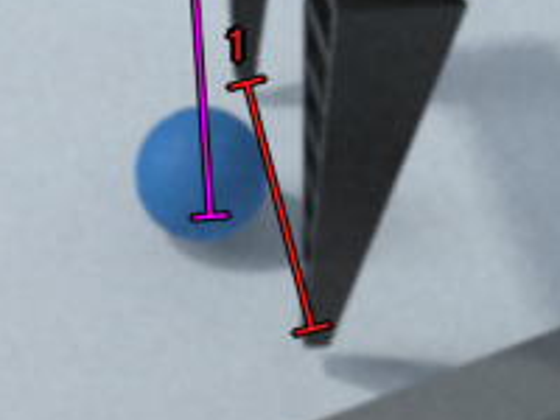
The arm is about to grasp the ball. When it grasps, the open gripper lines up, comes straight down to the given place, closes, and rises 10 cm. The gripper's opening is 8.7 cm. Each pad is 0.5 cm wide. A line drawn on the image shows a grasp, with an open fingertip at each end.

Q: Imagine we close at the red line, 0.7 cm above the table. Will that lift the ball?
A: No.
